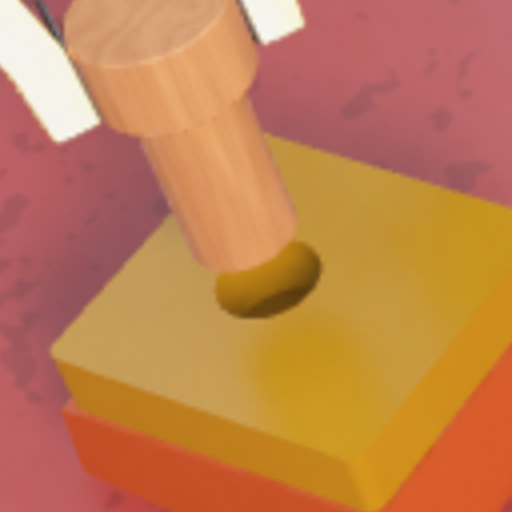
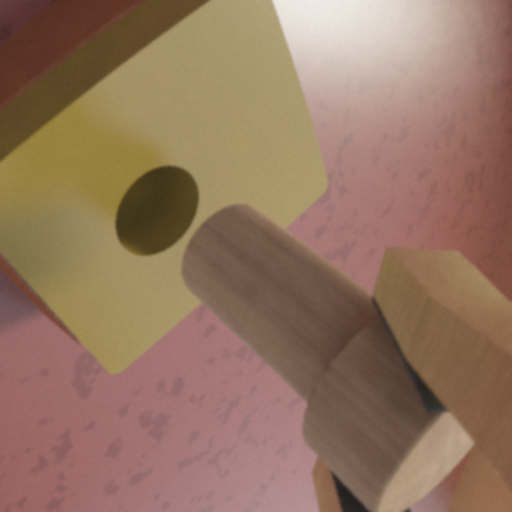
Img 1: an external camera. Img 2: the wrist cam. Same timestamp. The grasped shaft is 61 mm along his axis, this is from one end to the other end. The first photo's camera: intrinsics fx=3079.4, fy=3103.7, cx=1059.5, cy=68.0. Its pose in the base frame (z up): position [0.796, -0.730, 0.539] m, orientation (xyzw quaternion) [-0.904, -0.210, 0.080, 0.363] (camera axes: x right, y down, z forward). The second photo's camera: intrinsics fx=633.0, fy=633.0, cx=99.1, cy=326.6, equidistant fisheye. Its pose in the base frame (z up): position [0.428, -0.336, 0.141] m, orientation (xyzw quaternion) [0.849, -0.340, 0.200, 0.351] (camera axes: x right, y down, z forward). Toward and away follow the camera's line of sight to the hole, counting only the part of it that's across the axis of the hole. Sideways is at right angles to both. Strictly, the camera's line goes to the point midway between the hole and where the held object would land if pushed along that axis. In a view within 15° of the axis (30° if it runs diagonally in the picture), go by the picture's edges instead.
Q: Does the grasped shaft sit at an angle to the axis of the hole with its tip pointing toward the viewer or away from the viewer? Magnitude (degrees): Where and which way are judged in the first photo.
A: Toward, 1°

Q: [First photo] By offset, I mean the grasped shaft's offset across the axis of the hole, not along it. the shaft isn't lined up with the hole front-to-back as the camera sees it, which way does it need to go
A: back, away from the camera

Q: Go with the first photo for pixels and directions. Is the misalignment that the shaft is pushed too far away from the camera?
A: No

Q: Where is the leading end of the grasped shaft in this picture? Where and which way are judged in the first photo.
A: [243, 231]

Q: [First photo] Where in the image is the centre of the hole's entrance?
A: [268, 278]

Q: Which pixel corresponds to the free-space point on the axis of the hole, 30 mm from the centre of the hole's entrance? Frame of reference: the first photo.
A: [226, 177]

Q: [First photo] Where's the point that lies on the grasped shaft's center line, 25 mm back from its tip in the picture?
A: [204, 143]

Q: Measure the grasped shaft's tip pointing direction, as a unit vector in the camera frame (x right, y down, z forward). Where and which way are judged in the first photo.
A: [0.13, 0.73, 0.67]

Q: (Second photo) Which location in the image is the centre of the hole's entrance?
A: [158, 211]

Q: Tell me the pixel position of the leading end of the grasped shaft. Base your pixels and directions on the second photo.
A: [225, 251]

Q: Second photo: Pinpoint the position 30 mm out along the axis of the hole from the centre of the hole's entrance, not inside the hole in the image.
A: [244, 278]

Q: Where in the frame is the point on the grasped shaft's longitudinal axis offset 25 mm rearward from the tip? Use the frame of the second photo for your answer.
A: [305, 318]

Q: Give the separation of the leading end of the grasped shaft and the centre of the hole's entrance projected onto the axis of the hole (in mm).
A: 19 mm

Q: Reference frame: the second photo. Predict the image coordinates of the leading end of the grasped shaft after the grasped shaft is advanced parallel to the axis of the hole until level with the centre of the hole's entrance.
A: [174, 213]

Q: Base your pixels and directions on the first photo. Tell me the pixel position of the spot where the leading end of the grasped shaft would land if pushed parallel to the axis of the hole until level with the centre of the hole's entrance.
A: [269, 294]
